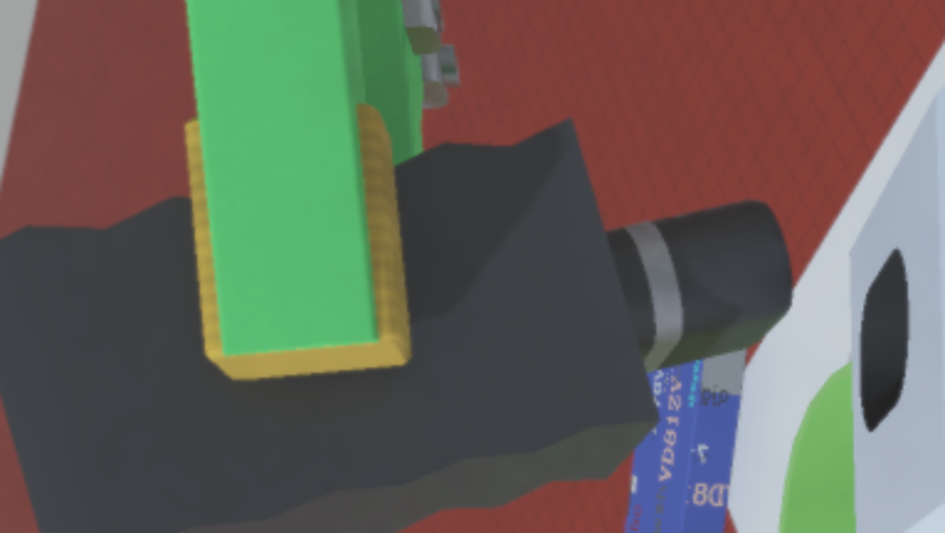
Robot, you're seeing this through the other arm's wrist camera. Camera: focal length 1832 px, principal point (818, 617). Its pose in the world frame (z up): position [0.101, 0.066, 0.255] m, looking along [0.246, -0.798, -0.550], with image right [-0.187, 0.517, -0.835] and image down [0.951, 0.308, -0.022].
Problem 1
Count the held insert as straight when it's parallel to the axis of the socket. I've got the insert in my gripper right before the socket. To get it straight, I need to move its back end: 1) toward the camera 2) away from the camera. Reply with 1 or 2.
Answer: 2

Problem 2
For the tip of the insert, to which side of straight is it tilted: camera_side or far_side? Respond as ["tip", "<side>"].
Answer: ["tip", "far_side"]

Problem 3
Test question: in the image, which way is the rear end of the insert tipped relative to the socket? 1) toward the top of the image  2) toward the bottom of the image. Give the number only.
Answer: 2

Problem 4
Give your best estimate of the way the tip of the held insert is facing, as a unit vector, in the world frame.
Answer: [-0.36, 0.17, -0.92]

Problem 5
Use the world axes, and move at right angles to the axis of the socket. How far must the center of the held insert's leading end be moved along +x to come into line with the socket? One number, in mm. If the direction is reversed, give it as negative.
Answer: +5

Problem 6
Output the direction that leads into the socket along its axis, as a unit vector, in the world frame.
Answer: [-0.16, 0.40, -0.90]

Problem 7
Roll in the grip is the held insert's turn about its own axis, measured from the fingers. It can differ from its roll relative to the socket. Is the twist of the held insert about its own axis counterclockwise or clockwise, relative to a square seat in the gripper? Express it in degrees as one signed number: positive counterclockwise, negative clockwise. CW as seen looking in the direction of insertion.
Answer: -3

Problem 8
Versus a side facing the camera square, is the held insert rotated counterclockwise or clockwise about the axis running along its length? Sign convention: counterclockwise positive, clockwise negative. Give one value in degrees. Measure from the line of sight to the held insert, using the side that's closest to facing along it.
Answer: +12

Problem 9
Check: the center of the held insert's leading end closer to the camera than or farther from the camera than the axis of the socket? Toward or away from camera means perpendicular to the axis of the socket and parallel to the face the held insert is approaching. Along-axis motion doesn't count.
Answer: farther

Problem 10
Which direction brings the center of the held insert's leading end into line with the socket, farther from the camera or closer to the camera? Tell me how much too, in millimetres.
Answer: 5 mm closer

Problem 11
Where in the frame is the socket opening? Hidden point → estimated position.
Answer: (882, 344)

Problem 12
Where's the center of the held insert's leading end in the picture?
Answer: (757, 274)

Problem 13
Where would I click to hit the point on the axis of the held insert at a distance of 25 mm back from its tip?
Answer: (496, 335)

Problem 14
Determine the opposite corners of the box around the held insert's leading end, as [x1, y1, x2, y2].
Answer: [725, 201, 792, 342]

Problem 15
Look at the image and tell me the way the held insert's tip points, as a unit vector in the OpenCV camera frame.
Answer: [0.92, -0.27, 0.28]

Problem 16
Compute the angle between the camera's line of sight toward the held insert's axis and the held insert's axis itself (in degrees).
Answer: 73

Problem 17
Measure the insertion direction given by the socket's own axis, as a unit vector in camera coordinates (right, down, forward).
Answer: [0.99, -0.01, 0.14]

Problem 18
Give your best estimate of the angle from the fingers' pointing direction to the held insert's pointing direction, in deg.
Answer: 100

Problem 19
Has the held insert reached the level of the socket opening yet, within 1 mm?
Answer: no

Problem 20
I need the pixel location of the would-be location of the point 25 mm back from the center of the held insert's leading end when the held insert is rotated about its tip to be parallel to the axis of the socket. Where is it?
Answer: (484, 270)

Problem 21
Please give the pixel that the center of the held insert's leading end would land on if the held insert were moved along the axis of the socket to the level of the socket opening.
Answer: (874, 277)
